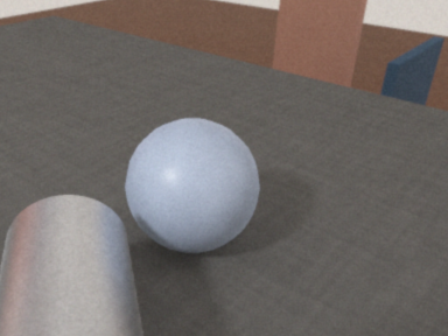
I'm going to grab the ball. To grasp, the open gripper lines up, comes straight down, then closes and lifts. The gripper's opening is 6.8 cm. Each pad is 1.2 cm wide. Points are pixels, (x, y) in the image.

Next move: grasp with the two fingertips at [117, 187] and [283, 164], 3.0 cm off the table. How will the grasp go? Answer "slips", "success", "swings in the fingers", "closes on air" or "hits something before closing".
success
